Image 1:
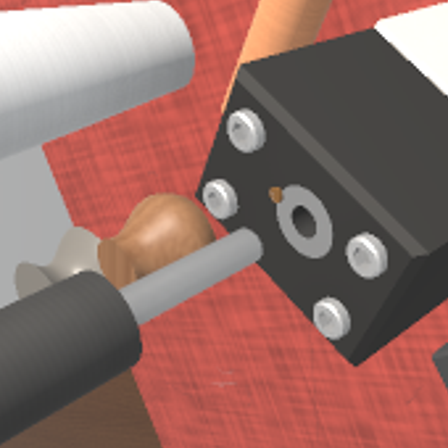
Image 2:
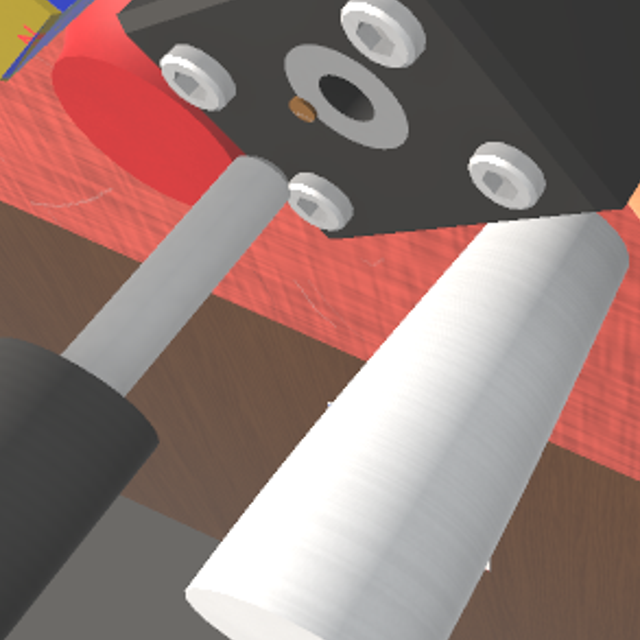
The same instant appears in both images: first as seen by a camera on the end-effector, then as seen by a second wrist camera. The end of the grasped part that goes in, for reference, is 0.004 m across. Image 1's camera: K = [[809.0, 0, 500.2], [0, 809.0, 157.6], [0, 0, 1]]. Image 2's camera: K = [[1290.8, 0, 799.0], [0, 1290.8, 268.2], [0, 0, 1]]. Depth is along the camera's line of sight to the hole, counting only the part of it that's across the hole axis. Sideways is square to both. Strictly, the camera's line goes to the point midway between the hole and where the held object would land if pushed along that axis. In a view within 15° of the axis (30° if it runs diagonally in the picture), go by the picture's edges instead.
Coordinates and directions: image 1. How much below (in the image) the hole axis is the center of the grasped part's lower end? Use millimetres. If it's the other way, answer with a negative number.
-1
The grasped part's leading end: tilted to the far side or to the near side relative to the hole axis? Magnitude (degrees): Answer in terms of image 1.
1 degree to the far side
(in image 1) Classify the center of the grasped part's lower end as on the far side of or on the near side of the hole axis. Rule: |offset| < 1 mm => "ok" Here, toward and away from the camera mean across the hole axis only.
ok
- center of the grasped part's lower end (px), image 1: [253, 242]
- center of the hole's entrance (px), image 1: [304, 222]
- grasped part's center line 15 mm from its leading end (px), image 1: [134, 304]
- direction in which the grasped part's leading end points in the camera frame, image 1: [0.53, -0.32, 0.79]
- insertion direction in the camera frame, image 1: [0.55, -0.31, 0.78]
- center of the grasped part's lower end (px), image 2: [268, 172]
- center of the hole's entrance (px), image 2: [347, 98]
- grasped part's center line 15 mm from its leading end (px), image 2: [111, 354]
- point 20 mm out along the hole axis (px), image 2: [153, 326]
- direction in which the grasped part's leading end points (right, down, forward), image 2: [0.36, -0.73, 0.58]
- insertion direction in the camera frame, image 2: [0.37, -0.74, 0.56]
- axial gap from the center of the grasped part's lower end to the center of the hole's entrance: 8 mm
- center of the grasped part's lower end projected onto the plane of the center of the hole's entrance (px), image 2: [338, 91]
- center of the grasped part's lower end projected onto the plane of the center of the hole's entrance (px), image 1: [304, 217]
